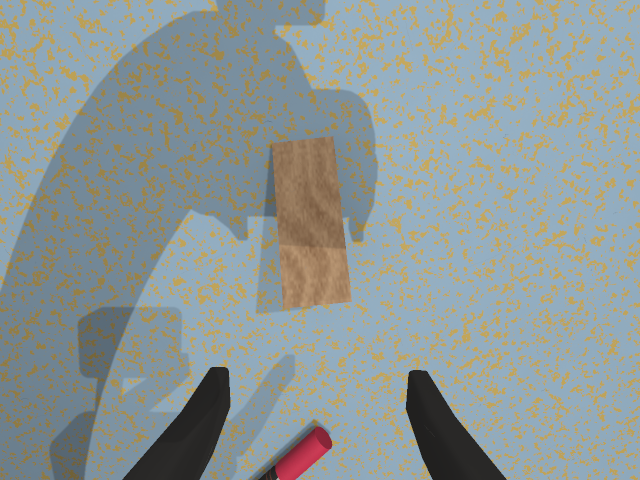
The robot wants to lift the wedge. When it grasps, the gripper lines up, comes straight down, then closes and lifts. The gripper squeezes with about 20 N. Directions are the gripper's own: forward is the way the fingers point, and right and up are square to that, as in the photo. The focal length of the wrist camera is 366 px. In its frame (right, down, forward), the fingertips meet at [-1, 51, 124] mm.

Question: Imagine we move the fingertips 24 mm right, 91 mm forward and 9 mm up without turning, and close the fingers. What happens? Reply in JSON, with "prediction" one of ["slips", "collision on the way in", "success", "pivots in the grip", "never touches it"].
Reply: {"prediction": "collision on the way in"}

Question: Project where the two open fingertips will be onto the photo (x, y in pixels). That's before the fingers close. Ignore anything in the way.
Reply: [309, 275] and [414, 277]

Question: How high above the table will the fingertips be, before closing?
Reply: 18 mm

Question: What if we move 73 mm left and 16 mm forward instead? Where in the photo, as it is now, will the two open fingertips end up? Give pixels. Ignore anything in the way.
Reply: [47, 359] and [205, 361]

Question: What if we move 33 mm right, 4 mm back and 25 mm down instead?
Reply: [325, 461] and [499, 464]

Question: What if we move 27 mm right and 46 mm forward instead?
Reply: [313, 326] and [443, 328]

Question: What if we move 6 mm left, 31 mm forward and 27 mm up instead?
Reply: [231, 281] and [380, 283]

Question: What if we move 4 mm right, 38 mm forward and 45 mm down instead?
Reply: [261, 420] and [389, 422]

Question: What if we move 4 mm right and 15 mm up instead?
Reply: [240, 347] and [422, 350]

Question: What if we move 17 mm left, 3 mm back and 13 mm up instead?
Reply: [172, 359] and [358, 362]

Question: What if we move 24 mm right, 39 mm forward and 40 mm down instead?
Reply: [306, 410] and [434, 413]
